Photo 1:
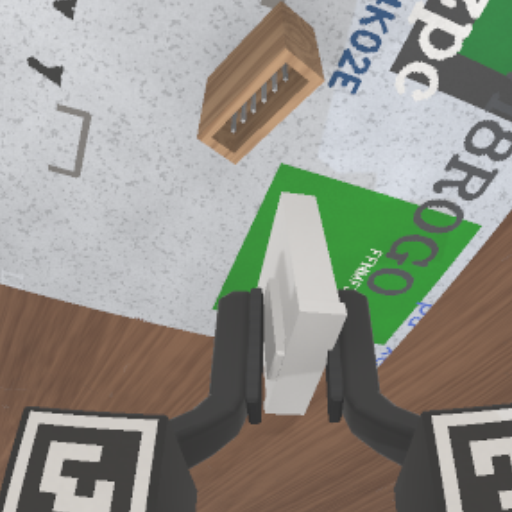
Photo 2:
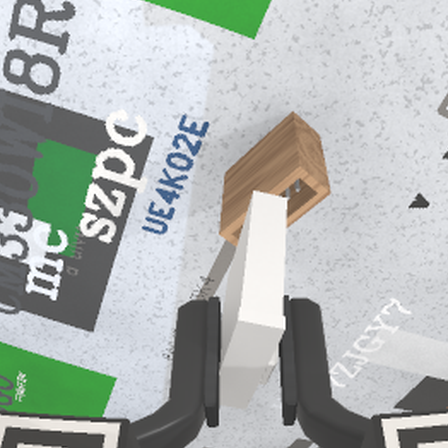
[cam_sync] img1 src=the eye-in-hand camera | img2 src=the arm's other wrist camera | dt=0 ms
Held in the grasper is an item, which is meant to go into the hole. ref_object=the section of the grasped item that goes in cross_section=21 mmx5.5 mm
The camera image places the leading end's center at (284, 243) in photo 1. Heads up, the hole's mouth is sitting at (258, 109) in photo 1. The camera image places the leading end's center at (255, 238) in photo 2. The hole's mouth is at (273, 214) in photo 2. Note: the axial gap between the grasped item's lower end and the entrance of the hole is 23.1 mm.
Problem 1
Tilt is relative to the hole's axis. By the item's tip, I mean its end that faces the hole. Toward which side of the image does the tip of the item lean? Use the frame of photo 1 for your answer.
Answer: Left
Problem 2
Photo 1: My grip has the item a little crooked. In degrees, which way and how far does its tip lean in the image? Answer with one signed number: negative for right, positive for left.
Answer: 3°
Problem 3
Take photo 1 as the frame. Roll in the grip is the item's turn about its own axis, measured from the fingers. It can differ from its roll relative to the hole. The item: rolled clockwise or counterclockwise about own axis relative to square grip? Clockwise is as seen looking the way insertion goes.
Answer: clockwise
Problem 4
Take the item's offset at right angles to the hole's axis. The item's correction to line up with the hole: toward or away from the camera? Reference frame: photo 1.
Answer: Toward
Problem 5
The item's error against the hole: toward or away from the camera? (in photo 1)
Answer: Away
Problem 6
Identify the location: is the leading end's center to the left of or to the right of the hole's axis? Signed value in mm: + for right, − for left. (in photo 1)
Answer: 4
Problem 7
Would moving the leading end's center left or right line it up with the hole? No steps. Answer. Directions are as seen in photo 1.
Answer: left
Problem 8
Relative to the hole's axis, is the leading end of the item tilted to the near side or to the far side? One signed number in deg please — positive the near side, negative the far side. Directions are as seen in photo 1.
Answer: -4
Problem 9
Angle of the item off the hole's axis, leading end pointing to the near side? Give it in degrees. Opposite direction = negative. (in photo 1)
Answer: -4
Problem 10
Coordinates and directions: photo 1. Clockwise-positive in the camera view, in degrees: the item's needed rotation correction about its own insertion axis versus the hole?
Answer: 30°
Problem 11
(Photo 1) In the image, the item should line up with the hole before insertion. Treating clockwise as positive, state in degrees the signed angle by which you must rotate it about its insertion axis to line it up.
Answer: +30°
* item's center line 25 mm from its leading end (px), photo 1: (301, 361)
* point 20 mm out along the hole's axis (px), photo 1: (258, 174)
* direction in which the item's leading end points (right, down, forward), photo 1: [-0.08, -0.61, 0.79]
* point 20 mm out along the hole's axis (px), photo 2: (275, 278)
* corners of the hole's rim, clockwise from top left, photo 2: (231, 234), (299, 177), (318, 193), (249, 247)
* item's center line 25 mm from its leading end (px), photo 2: (243, 362)
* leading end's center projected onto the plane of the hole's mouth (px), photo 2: (256, 166)
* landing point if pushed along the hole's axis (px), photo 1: (280, 162)
